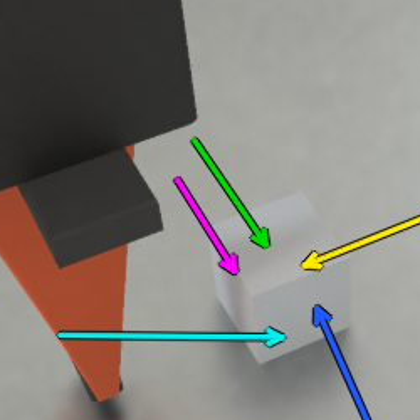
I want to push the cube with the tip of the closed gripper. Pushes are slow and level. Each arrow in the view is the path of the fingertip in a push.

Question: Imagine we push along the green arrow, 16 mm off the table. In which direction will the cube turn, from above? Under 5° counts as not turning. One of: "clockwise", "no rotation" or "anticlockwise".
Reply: no rotation
